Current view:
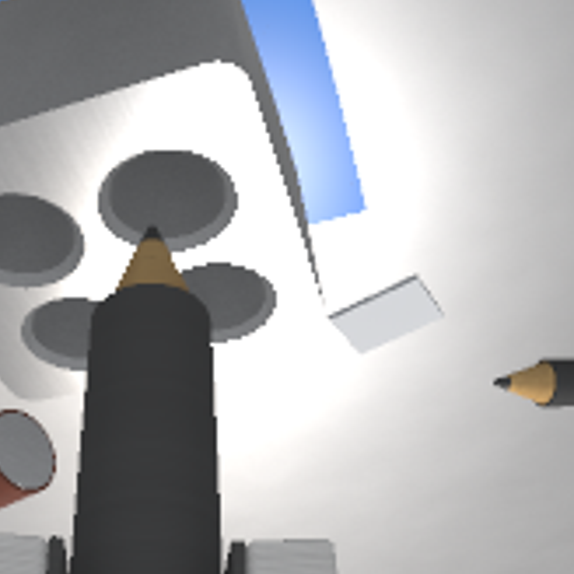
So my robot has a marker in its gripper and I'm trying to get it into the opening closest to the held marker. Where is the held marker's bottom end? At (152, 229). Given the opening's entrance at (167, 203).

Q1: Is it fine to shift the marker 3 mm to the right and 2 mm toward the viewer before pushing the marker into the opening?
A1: No. Tilt the marker's tail end 3° away from the viewer, pivoting on its leading end. Then make that move, and guide it straight in.
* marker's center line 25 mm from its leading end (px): (150, 340)
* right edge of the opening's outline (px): (227, 202)
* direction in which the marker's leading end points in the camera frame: [0.03, -0.60, 0.80]
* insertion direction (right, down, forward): [0.02, -0.64, 0.77]
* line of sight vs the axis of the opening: 42°
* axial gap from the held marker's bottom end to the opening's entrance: 5 mm
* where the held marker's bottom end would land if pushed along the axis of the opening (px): (152, 210)
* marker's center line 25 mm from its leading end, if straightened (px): (153, 345)
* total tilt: 3°
